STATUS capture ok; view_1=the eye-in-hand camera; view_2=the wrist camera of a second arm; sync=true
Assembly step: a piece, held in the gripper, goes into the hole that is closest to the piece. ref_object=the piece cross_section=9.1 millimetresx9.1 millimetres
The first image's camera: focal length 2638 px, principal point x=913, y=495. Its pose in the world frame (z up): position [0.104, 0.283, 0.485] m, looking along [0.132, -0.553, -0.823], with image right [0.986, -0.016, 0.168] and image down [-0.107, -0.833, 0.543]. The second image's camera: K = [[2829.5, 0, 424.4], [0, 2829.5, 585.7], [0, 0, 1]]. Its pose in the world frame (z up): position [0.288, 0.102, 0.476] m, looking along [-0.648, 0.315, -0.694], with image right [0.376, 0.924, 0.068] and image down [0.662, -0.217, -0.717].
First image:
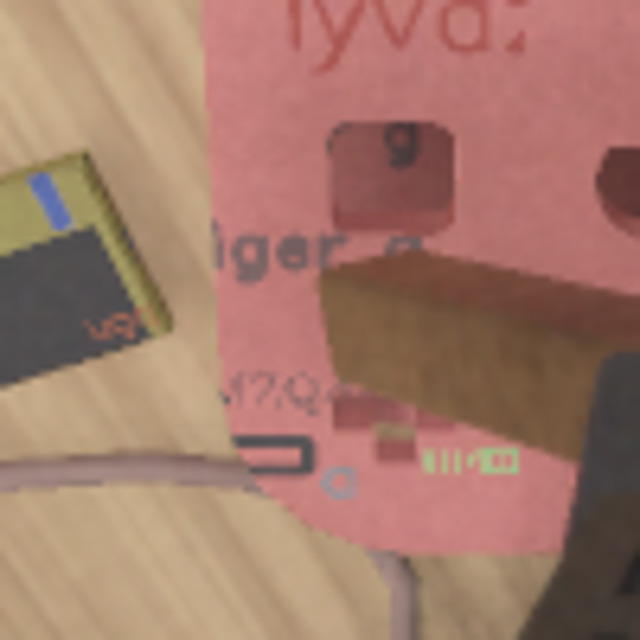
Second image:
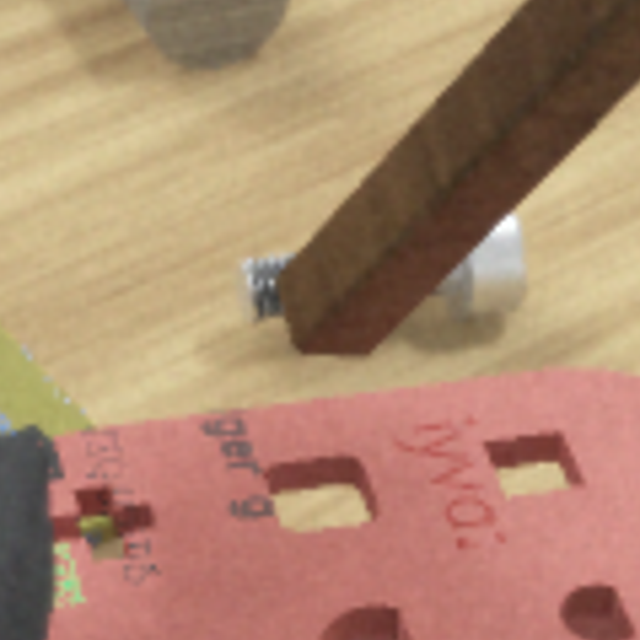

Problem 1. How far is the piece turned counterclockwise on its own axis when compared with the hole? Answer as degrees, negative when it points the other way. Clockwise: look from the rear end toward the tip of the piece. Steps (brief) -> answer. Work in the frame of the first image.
Across its tip, its midline runs from x=371, y=257 to x=392, y=374
Matched to the hole, that would run from x=376, y=256 to x=386, y=375
So it's rolled about 6° counterclockwise
Final answer: 6

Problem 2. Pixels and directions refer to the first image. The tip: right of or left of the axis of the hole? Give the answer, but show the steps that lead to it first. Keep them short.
Tip at x=381, y=316, hole at x=392, y=179
Gap along the axis ≈ 22.2 mm
Pushed straight in, it lands at x=381, y=185
Its miss has a component of 11.6 px left
Scale that way ≈ 12.33 px/mm
Offset = 11.6 / 12.33 = 0.9 mm
Final answer: left

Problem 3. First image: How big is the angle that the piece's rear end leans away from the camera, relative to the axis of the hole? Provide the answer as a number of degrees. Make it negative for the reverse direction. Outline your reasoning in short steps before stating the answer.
Tip at x=381, y=316
30 mm back along its center line: x=540, y=360
If it were straight, that would be at x=383, y=535
The difference has a component of 142.2 px closer to the camera
At about 12.8 px/mm, that's 142.2 / 12.8 = 11.1 mm
Its rear end leans asin(11.1 / 30) = 22° that way, so its tip points farther from the camera
Final answer: -22

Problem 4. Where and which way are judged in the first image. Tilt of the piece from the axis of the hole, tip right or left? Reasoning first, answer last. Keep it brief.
Tip at x=381, y=316
30 mm back along its center line: x=540, y=360
If it were straight, that would be at x=383, y=535
The difference has a component of 157.6 px right
At about 15.29 px/mm, that's 157.6 / 15.29 = 10.3 mm
Its rear end leans asin(10.3 / 30) = 20° that way, so its tip points left
Final answer: left
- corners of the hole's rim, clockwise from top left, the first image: x=327, y=121, x=456, y=123, x=455, y=235, x=329, y=234
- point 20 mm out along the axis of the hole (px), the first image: x=394, y=295
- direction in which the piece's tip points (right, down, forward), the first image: [-0.52, -0.15, 0.84]
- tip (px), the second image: x=323, y=315
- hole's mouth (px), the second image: x=322, y=492
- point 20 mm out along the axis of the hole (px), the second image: x=330, y=338
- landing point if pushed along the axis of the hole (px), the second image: x=314, y=487
